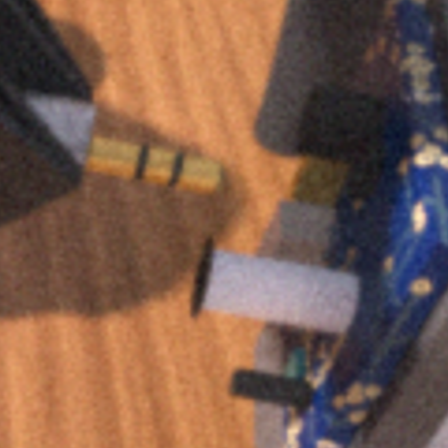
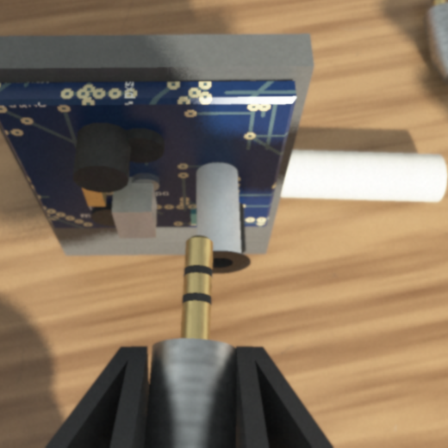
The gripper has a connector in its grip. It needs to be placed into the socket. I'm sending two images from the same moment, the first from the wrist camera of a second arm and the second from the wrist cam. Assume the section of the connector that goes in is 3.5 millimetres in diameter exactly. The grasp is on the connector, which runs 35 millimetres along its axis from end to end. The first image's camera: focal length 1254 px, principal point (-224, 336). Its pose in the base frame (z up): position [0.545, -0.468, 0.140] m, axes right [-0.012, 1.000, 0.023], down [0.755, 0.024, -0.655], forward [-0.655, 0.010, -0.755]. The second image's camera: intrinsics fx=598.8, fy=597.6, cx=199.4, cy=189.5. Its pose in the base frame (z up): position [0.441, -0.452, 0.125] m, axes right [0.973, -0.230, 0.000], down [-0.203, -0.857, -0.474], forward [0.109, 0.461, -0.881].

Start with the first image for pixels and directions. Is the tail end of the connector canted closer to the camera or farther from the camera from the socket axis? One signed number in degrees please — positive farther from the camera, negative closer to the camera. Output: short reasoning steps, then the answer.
If it were straight, the connector would be seen about 80° from end-on
It's seen about 82° from end-on
Its tail end leans 82 - 80 = 2° farther from the camera, so its tip points closer to the camera
Final answer: 2
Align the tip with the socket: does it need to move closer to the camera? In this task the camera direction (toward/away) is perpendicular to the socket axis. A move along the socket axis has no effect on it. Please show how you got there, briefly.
The first image: tip at (221, 179), socket at (202, 277)
The second image: tip at (199, 239), socket at (219, 262)
Let g be the gap along the axis, d the offset away from the first image's camera, and s the offset downward in the first image
s ≈ -10.4 mm
In the first image it looks 0.2 mm out along the axis: 0.98 g + 0.18 d + 0.01 s = 0.2
In the second image it looks -2.4 mm across the axis (right is positive): -0.77 d + 0.63 s = -2.4
Solving: g = 1.3 mm, d = -5.4 mm
Final answer: no
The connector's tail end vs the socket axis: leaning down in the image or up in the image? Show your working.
Tip at (221, 179)
10 mm back along its center line: (123, 159)
If it were straight, that would be at (122, 162)
The difference has a component of 3.3 px up in the image
At about 9.85 px/mm, that's 3.3 / 9.85 = 0.3 mm
Its tail end leans asin(0.3 / 10) = 2° that way, so its tip points down in the image
Final answer: up
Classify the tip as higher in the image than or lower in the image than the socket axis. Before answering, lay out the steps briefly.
Tip at (221, 179), socket at (202, 277)
Gap along the axis ≈ 1.2 mm
Pushed straight in, it lands at (234, 181)
Its miss has a component of 100.9 px up in the image
Scale that way ≈ 9.67 px/mm
Offset = 100.9 / 9.67 = 10.4 mm
Final answer: higher
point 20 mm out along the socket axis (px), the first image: (16, 244)
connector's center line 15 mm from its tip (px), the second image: (194, 358)
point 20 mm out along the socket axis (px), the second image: (223, 407)
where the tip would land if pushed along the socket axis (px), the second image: (199, 230)
